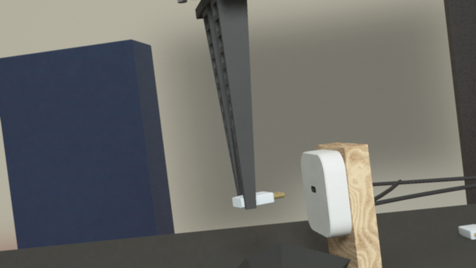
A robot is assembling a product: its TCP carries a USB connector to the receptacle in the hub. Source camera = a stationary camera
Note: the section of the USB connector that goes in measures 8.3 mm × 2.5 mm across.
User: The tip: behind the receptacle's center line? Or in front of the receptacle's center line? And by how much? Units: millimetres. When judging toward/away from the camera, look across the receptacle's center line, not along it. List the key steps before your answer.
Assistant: Tip at (281, 194), receptacle at (313, 189)
Gap along the axis ≈ 17.5 mm
Pushed straight in, it lands at (314, 189)
Its miss has a component of 1.3 px toward the viewer
Scale that way ≈ 0.5 px/mm
Offset = 1.3 / 0.5 = 2.6 mm
Final answer: In front, 2.6 mm
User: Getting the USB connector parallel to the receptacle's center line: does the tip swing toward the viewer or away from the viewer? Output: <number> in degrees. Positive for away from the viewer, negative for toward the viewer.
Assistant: -16
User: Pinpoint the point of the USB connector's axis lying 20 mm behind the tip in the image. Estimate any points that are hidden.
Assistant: (245, 201)
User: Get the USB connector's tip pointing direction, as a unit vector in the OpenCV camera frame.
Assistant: [0.89, -0.12, 0.43]
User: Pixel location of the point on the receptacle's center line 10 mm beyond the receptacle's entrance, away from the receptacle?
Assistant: (294, 192)
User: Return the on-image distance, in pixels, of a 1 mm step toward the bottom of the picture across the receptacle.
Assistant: 2.0
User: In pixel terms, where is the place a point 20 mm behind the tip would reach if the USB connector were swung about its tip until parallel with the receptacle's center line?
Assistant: (241, 200)
